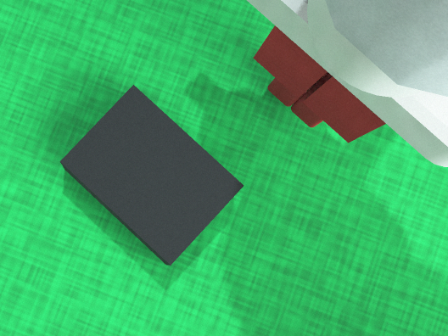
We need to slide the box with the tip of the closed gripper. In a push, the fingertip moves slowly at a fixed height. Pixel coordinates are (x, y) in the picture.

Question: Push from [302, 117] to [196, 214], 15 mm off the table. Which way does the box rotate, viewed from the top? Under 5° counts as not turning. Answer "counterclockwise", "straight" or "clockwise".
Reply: clockwise
